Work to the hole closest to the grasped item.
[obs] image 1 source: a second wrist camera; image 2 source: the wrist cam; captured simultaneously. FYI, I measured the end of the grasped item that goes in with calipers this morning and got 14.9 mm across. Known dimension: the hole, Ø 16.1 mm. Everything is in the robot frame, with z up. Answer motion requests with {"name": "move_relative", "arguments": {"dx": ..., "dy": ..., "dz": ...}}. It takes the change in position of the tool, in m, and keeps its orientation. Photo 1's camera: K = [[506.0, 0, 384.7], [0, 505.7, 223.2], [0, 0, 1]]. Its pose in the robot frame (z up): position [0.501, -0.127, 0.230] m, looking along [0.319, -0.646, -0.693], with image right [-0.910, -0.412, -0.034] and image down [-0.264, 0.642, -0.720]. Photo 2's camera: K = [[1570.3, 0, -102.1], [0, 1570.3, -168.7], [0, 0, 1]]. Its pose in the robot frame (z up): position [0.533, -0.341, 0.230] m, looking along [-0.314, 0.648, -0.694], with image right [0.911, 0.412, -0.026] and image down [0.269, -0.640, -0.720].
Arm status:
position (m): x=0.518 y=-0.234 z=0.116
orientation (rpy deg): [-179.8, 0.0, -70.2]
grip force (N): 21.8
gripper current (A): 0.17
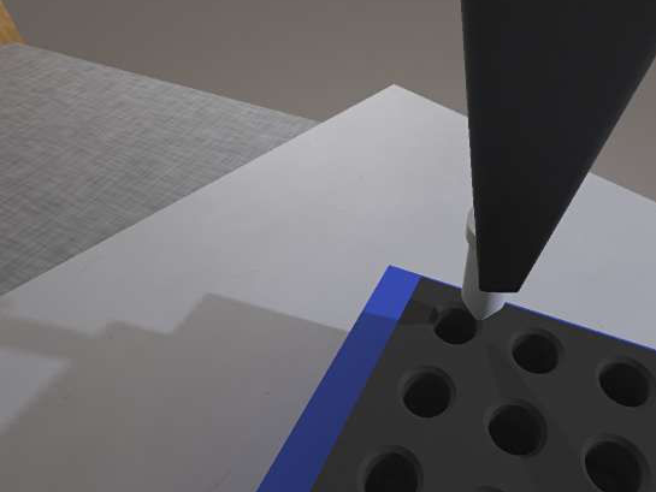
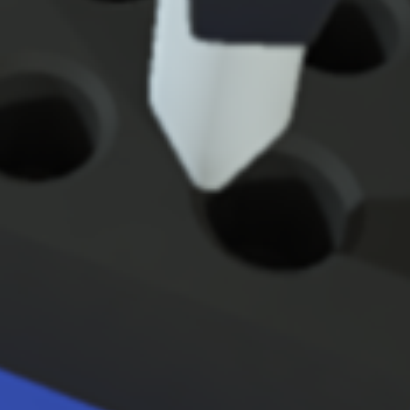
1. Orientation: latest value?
[-179.8, 0.0, -70.2]
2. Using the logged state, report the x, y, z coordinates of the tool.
x=0.518 y=-0.234 z=0.116
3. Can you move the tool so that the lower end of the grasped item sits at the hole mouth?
{"name": "move_relative", "arguments": {"dx": 0.008, "dy": 0.003, "dz": -0.005}}
